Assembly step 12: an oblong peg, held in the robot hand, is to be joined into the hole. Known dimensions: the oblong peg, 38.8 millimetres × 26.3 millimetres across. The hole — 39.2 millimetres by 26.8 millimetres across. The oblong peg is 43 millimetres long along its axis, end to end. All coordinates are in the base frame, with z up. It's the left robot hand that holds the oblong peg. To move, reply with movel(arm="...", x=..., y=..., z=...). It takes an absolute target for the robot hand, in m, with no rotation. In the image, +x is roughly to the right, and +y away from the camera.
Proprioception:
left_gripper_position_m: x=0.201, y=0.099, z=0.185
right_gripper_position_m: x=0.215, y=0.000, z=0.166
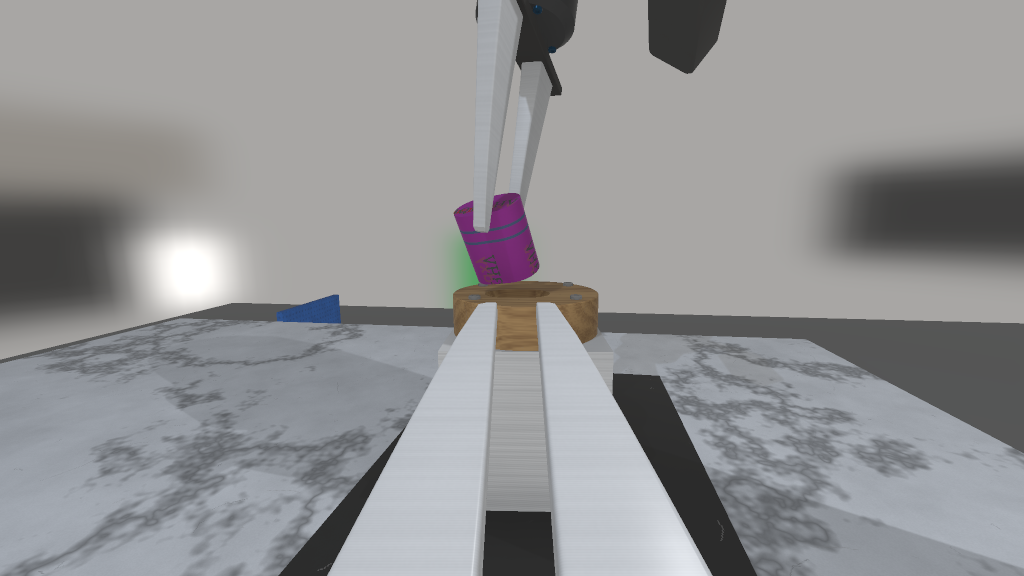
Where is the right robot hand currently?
x=0.215, y=0.000, z=0.166
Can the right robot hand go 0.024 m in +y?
movel(arm="right", x=0.215, y=0.024, z=0.166)
